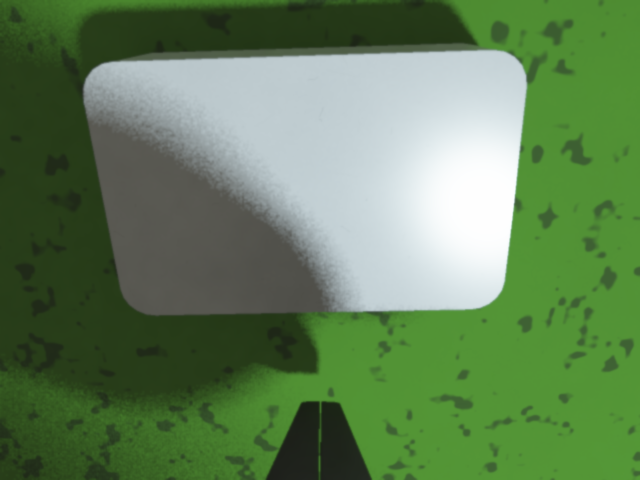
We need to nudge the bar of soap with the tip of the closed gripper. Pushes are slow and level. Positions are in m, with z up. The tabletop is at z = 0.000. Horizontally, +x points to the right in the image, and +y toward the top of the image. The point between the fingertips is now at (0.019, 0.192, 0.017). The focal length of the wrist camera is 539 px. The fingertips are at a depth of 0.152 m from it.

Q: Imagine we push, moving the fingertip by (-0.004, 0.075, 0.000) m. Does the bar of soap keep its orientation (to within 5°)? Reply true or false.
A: true

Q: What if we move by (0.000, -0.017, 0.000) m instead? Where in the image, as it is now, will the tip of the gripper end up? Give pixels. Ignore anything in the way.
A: (320, 456)

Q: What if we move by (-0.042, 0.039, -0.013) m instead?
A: (170, 263)
